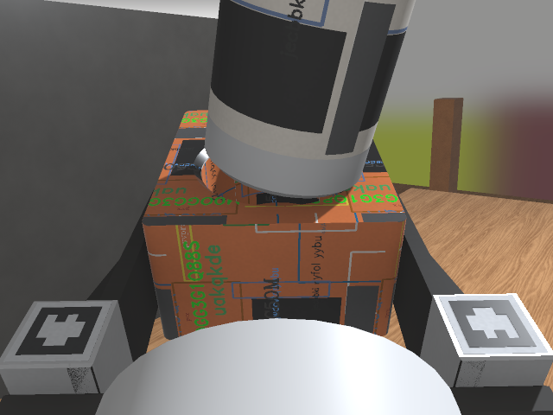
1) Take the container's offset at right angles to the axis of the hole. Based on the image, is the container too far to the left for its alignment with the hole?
No
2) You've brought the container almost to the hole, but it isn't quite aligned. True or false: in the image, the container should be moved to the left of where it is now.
True
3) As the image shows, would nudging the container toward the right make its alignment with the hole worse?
Yes
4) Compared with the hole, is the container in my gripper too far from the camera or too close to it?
It's too close to the camera.
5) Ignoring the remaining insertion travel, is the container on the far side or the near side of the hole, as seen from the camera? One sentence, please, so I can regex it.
It is on the near side.
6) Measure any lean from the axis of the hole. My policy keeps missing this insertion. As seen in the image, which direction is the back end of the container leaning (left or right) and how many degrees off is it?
Right, 10.8 degrees
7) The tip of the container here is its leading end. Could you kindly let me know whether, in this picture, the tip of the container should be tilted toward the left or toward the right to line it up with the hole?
The tip should be tilted toward the right.
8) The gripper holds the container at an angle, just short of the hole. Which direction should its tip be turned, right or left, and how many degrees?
Right, 10.8 degrees
